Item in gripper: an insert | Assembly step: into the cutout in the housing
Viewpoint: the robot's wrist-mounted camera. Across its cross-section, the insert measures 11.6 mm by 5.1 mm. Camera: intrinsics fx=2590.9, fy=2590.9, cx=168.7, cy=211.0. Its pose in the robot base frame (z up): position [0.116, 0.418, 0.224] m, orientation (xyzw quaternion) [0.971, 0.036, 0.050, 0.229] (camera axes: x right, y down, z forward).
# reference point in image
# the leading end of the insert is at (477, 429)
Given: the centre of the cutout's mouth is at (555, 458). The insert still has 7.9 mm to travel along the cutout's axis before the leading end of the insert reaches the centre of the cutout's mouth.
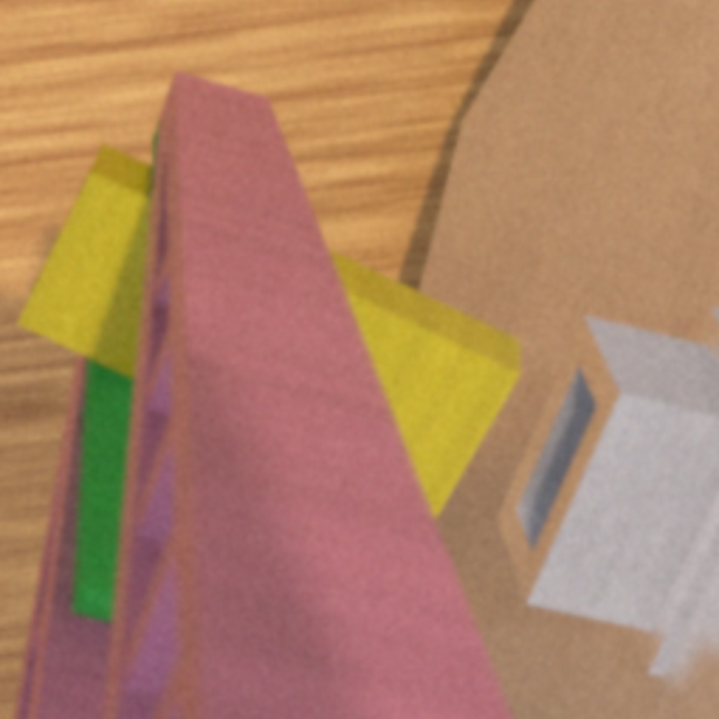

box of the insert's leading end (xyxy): [435, 339, 520, 519]
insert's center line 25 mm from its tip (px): (122, 262)
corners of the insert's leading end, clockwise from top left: (519, 339), (520, 374), (435, 519), (437, 481)
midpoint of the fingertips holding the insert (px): (169, 235)
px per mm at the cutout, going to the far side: 5.5
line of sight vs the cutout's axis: 68.7 deg
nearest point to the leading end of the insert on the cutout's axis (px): (445, 433)
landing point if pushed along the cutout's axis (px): (591, 456)
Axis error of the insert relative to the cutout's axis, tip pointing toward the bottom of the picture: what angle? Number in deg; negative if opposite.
11.9
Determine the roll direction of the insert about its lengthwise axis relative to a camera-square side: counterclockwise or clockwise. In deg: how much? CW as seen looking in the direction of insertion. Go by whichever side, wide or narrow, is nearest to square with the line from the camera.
clockwise, 24.5 deg
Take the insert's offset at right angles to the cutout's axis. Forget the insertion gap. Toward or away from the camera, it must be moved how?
Away from the camera
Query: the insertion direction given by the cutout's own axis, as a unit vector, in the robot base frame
[0.98, -0.21, 0.00]
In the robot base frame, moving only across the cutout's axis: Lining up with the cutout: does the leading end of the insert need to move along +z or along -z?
-z
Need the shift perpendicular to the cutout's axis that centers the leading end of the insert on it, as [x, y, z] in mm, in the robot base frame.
[-0.7, -3.4, -5.0]
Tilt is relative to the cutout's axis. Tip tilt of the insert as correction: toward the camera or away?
As correction, the tip should be tilted 7.7° away from the camera.
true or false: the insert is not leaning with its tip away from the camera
true
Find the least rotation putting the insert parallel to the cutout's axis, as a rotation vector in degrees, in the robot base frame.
[3, 12, 7]
